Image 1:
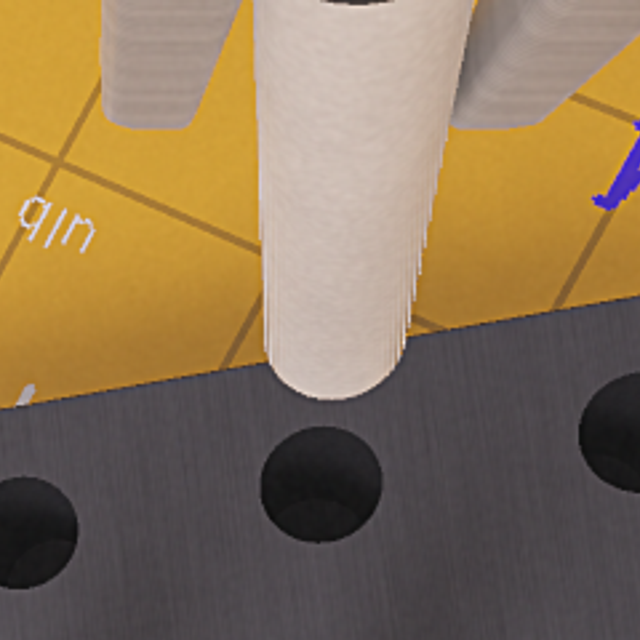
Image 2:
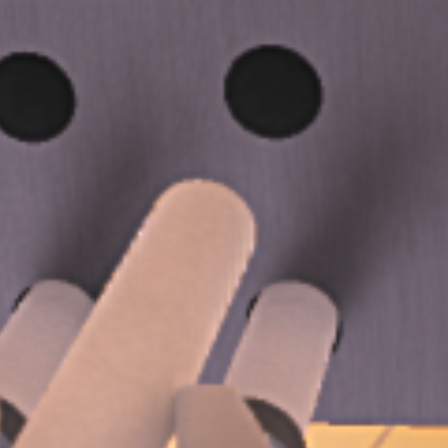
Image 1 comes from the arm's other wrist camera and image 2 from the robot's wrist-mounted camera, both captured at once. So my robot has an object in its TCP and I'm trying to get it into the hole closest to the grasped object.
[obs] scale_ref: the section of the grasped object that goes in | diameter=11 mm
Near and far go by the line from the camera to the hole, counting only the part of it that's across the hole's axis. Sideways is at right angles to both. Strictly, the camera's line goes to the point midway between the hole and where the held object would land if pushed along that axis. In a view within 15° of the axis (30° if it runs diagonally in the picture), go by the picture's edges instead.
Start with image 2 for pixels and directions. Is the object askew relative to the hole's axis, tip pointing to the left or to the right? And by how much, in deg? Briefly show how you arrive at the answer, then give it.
Tip at (204, 226)
30 mm back along its center line: (136, 361)
If it were straight, that would be at (136, 361)
The difference has a component of 0.4 px to the left
At about 11.54 px/mm, that's 0.4 / 11.54 = 0.0 mm
Its rear end leans asin(0.0 / 30) = 0° that way
Answer: 0°

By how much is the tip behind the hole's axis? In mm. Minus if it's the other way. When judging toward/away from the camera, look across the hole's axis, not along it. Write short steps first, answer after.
Image 2: tip at (204, 226), hole at (272, 92)
Image 1: tip at (334, 335), hole at (320, 484)
Let g be the gap along the axis, d the offset away from image 2's camera, and s the offset to the right in image 2
s ≈ 0.0 mm
In image 2 it looks 15.3 mm out along the axis: 0.36 g + 0.93 d = 15.3
In image 1 it looks 11.6 mm out along the axis: 0.26 g - 0.92 d - 0.3 s = 11.6
Solving: g = 43.4 mm, d = -0.3 mm
Answer: -0.3

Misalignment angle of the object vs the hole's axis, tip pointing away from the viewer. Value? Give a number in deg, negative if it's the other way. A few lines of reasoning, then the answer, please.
Tip at (204, 226)
30 mm back along its center line: (136, 361)
If it were straight, that would be at (136, 361)
The difference has a component of 0.1 px away from the viewer
At about 10.05 px/mm, that's 0.1 / 10.05 = 0.0 mm
Its rear end leans asin(0.0 / 30) = 0° that way
Answer: 0
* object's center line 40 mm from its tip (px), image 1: (354, 93)
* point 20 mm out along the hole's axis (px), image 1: (325, 428)
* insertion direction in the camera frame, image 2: [0.23, -0.28, 0.93]
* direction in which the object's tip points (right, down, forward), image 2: [0.23, -0.28, 0.93]
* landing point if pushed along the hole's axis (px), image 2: (274, 88)
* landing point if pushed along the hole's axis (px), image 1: (322, 479)
